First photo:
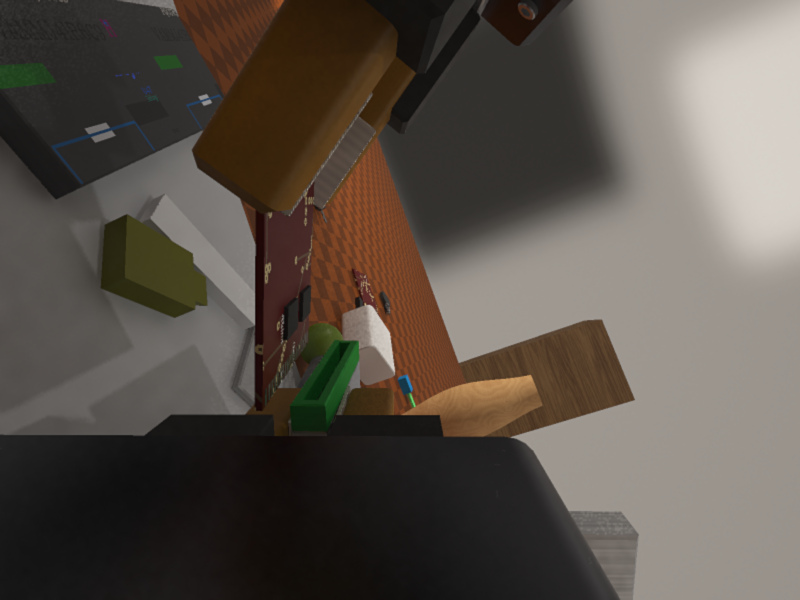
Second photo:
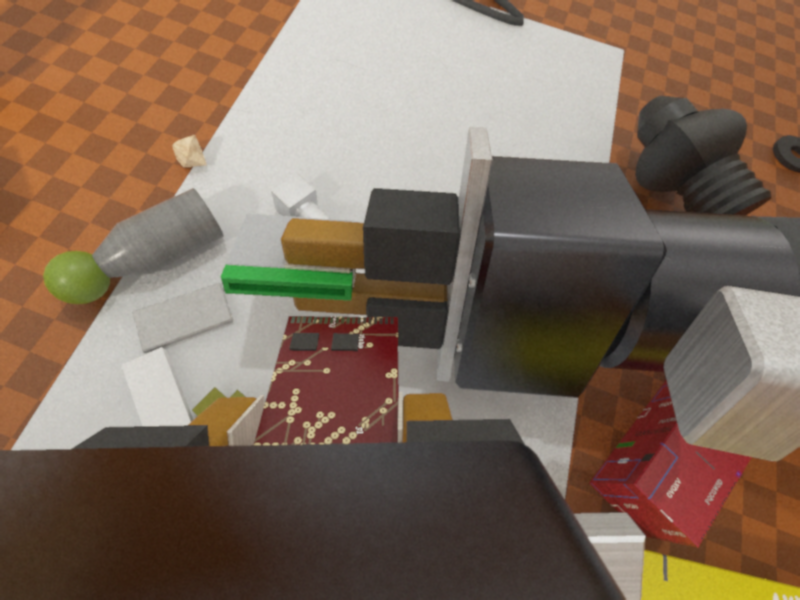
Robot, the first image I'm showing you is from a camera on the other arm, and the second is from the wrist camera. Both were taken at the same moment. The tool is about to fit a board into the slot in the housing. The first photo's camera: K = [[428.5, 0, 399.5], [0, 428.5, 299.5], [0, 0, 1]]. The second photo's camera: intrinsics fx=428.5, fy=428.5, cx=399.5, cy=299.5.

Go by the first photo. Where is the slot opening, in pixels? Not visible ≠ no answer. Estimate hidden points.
(330, 366)
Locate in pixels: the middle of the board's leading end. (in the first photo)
(286, 370)
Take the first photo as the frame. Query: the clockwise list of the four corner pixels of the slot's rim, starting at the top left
(339, 342), (350, 342), (318, 400), (302, 399)
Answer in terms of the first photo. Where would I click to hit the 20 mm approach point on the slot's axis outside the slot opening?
(327, 299)
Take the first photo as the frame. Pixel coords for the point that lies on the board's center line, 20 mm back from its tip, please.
(288, 289)
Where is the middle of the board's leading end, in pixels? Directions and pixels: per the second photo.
(343, 317)
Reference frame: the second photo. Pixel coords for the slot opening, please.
(287, 289)
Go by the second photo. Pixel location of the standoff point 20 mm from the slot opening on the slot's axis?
(277, 330)
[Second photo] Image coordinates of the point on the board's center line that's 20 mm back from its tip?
(338, 358)
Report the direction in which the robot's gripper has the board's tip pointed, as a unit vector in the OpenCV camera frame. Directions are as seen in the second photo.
[-0.01, -0.64, 0.76]
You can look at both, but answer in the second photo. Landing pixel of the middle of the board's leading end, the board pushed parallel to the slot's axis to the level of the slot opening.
(345, 302)
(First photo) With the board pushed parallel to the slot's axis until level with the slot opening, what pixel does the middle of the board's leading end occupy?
(288, 399)
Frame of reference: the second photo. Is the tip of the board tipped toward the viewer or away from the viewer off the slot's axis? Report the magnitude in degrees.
5.4° away
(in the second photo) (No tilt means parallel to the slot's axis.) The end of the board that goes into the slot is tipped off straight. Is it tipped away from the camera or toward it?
away
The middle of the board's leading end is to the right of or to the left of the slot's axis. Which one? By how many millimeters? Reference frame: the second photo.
22 mm right
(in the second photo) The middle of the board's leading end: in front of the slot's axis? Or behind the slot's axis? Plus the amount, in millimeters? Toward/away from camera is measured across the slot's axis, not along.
2 mm behind
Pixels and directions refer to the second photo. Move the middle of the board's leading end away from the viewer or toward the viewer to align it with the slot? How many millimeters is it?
2 mm toward
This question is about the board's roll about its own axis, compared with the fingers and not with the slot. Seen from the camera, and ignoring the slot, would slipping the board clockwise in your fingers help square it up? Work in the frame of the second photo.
No
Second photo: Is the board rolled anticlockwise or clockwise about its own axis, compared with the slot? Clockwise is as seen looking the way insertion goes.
anticlockwise
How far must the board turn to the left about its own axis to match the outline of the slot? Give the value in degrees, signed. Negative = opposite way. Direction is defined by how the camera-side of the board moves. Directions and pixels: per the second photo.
-3.5
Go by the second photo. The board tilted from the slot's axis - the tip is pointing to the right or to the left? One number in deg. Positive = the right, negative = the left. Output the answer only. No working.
1.1
